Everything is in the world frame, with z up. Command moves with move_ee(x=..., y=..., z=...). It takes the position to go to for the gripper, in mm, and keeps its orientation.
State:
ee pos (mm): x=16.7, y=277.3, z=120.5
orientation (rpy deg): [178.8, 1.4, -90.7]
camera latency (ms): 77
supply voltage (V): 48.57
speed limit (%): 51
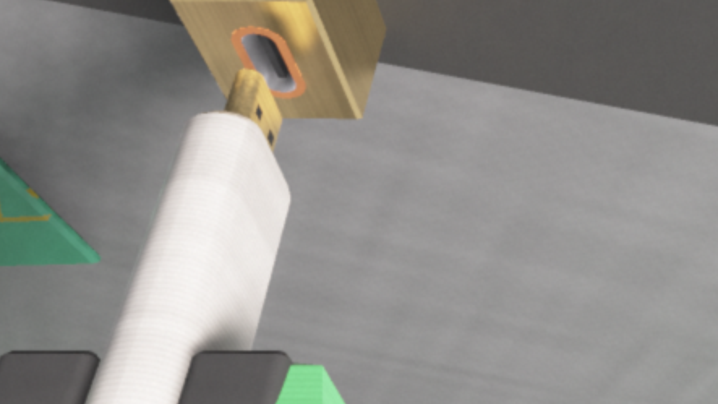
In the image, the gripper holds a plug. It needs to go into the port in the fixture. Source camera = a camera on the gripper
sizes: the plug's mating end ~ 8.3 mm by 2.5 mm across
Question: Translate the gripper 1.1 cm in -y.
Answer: move_ee(x=16.7, y=266.3, z=120.5)
